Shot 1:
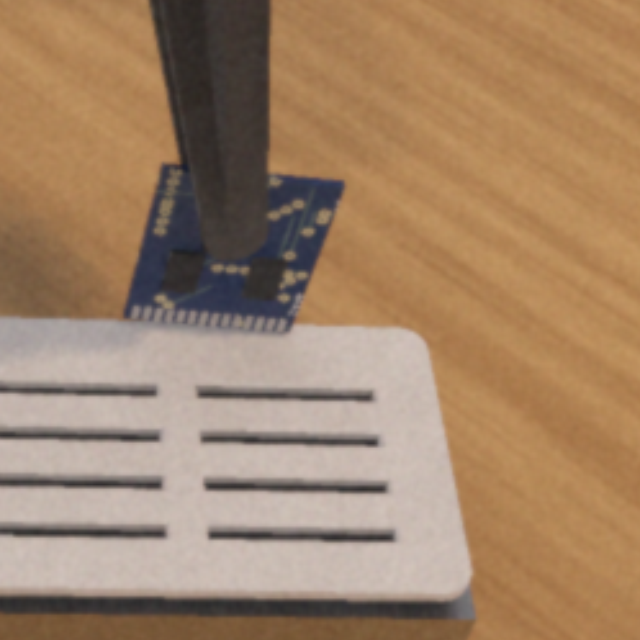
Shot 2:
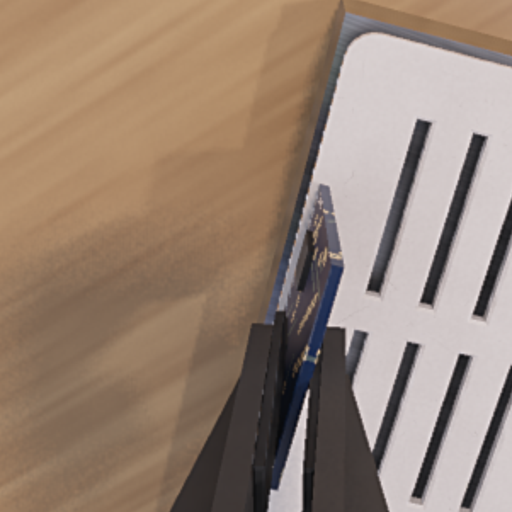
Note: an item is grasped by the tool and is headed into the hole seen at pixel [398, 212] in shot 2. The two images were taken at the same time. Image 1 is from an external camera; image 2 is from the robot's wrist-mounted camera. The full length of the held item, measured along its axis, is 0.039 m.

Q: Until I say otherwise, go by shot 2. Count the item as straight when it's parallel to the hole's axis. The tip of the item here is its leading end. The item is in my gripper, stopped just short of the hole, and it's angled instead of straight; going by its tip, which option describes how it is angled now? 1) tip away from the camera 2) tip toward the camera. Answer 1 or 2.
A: 1

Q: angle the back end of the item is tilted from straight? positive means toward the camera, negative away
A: +4°

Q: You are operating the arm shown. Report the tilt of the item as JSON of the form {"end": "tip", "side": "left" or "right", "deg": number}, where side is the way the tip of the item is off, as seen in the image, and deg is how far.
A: {"end": "tip", "side": "left", "deg": 2}

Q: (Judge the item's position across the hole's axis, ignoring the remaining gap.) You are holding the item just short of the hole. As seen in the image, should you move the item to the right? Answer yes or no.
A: Yes

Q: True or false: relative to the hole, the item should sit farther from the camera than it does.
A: False

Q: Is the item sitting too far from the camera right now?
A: Yes

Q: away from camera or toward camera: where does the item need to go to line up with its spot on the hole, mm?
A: toward camera, 7.9 mm

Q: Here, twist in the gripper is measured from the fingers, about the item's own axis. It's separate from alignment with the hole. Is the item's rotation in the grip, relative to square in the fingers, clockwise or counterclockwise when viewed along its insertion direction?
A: Clockwise
